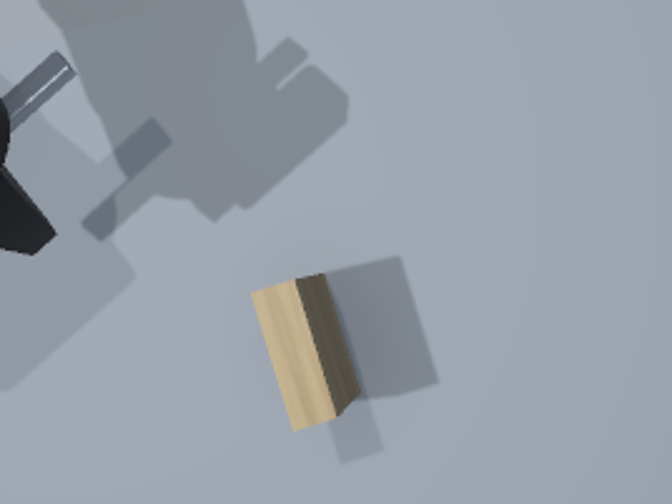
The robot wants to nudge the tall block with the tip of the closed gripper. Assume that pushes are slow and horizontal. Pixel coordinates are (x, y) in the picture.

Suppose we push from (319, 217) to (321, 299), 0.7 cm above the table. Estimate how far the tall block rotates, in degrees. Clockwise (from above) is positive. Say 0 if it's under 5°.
0
